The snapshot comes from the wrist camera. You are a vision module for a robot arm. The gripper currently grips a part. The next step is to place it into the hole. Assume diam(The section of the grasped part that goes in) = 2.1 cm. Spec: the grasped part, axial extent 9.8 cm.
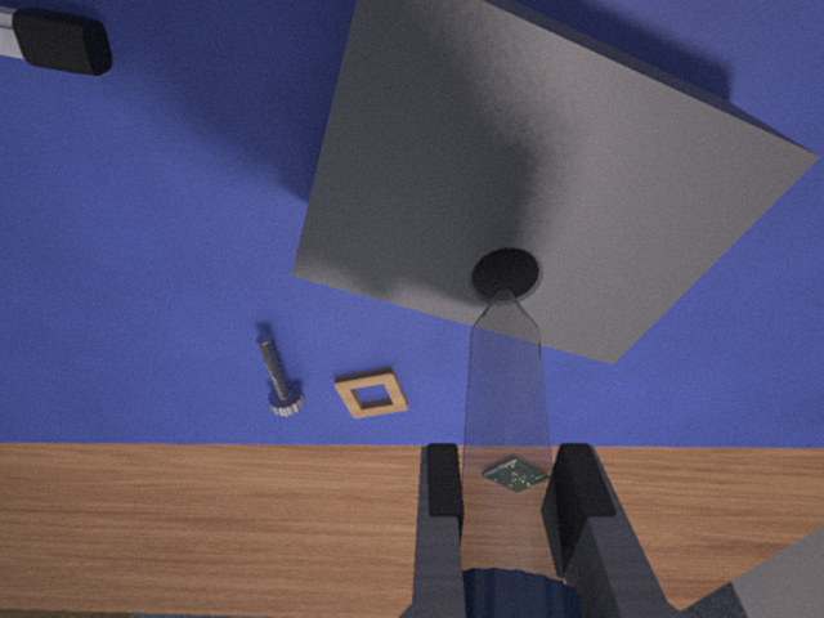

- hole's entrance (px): [505, 277]
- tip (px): [504, 295]
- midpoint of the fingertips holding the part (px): [501, 478]
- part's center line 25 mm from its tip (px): [505, 351]
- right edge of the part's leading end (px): [512, 294]
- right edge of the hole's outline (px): [539, 269]
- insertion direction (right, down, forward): [0.00, -0.66, 0.75]
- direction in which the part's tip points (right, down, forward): [0.14, -0.68, 0.72]
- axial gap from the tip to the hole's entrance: 2.3 mm
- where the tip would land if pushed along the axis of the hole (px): [503, 290]

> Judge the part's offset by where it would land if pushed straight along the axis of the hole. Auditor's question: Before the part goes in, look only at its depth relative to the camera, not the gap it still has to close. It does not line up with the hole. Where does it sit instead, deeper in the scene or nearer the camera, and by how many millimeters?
Deeper in the scene, 5.3 mm

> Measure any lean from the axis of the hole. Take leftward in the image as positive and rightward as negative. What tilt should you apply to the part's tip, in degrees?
8°

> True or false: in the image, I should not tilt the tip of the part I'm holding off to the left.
False
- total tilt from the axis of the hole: 8°
